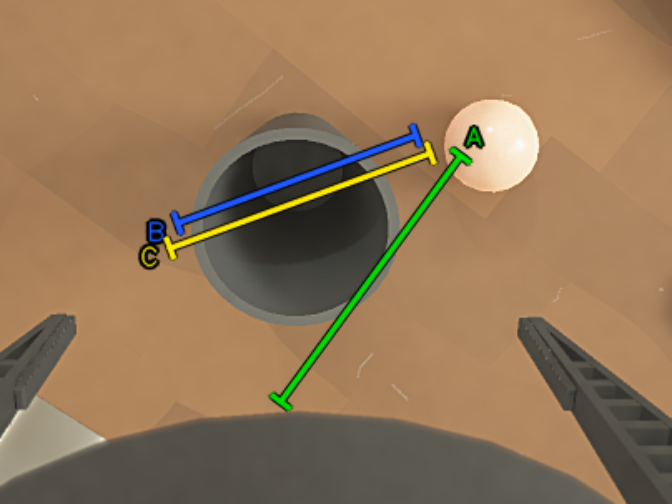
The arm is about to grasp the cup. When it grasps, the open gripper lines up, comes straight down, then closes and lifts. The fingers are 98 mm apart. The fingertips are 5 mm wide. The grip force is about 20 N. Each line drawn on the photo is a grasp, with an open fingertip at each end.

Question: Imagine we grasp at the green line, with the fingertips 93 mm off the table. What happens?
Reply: The fingers miss it, and close on air.
